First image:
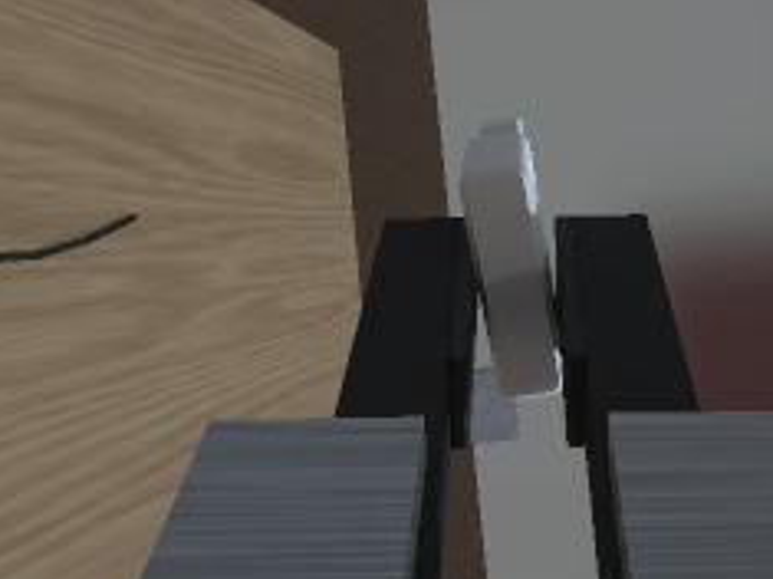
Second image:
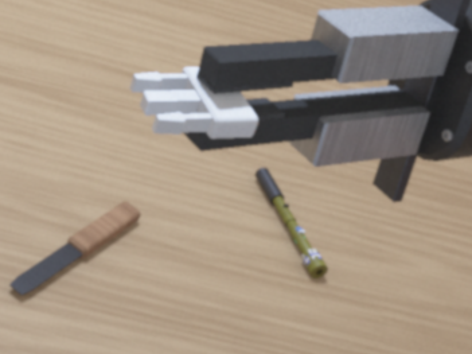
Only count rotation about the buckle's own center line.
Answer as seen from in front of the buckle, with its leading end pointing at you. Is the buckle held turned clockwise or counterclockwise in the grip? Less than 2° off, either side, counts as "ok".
Clockwise
